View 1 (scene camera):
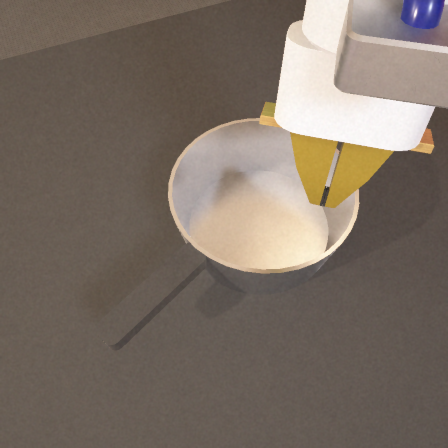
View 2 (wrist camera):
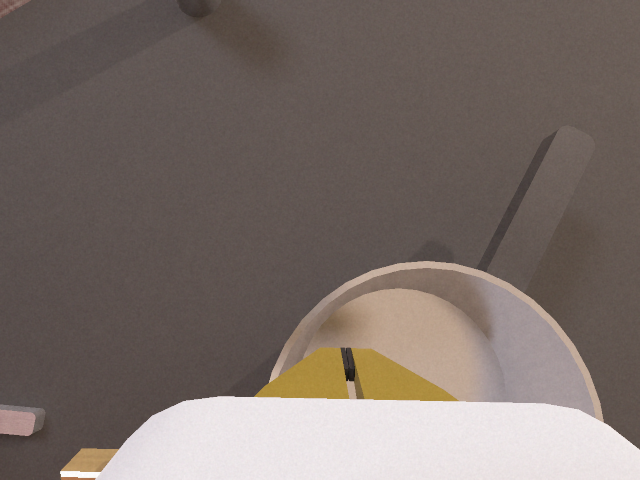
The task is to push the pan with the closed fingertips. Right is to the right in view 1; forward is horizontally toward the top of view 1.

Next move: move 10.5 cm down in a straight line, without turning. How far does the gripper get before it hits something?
About 7.4 cm
